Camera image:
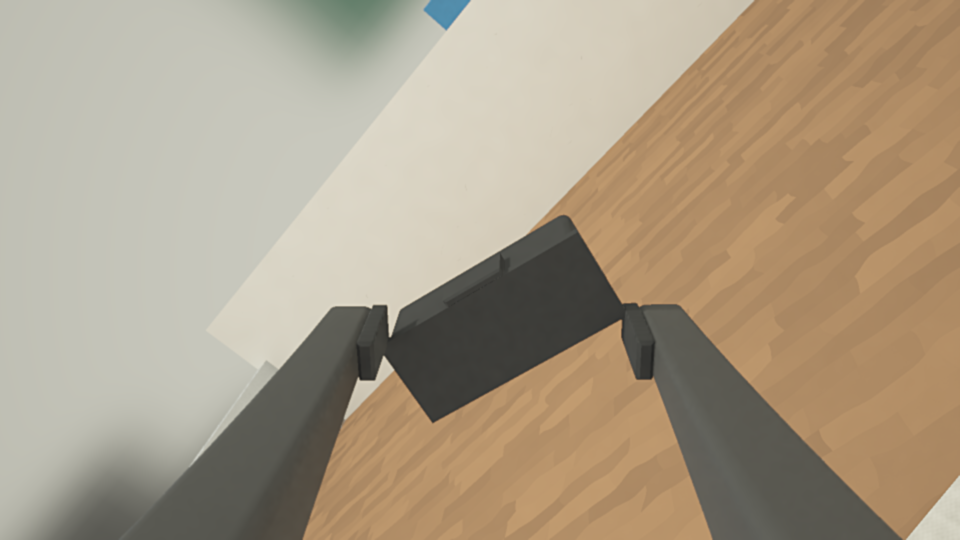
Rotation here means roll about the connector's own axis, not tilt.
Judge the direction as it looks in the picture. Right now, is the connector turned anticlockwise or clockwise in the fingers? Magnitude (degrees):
anticlockwise, 31 degrees
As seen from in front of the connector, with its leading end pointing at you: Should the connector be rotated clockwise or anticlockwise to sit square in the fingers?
anticlockwise
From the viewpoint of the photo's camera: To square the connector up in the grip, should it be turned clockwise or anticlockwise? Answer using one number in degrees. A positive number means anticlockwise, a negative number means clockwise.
-31
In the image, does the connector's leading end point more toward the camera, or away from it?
away
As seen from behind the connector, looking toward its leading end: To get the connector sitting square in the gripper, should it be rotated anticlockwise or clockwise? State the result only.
clockwise
